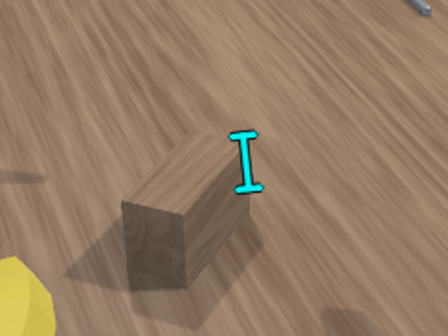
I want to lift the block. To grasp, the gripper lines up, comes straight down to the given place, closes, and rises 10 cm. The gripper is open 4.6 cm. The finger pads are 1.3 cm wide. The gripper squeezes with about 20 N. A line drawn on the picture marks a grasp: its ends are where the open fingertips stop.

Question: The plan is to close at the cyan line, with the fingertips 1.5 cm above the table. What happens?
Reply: A finger hits the block on the way in.
